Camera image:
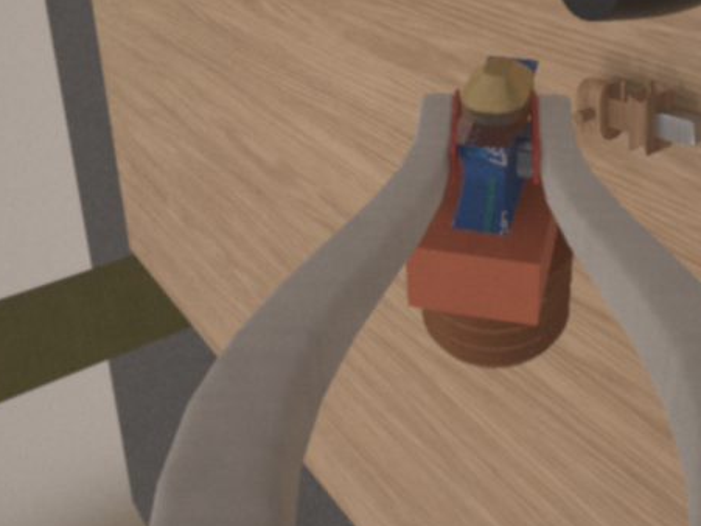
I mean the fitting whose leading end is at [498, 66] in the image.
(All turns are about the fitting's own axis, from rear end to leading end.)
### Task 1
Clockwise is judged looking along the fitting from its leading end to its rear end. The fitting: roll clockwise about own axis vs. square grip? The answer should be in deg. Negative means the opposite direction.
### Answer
11
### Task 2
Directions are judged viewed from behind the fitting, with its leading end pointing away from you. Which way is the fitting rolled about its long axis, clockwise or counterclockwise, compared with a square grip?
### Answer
Counterclockwise
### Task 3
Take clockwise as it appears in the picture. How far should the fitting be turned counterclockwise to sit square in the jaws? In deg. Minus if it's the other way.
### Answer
11
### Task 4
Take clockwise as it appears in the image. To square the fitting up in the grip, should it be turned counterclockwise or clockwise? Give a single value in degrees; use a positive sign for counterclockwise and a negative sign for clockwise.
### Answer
11
